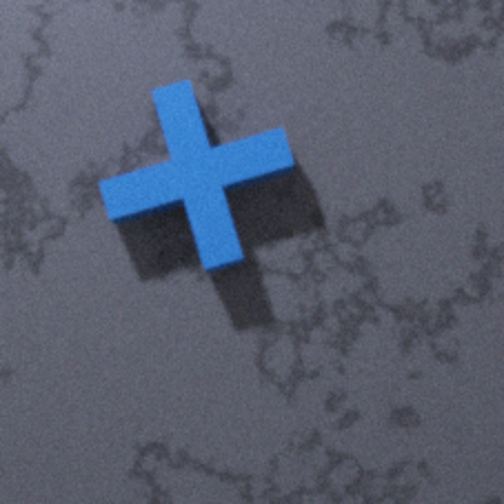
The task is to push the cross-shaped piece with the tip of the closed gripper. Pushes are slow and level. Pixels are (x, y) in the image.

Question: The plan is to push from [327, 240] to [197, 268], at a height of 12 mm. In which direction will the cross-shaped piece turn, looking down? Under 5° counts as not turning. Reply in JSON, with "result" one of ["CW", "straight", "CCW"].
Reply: {"result": "CW"}

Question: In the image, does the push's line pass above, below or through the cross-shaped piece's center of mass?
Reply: Below it

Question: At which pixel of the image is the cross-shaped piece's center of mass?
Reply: [198, 177]

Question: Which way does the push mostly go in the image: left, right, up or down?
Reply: left
